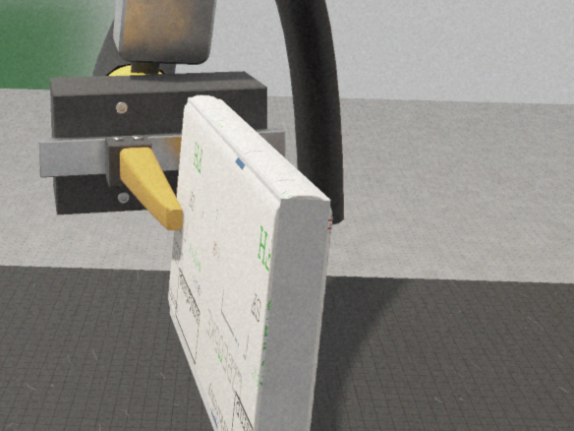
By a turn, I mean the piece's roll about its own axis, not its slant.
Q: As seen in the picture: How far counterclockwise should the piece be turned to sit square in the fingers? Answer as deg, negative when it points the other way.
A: 5.5

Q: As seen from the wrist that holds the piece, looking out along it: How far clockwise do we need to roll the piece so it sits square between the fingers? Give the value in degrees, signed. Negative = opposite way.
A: 5.5

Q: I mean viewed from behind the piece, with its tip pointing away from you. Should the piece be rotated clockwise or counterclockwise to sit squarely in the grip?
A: clockwise

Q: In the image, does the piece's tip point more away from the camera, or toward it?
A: toward

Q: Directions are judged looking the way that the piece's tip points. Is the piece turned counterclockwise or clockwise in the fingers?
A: counterclockwise
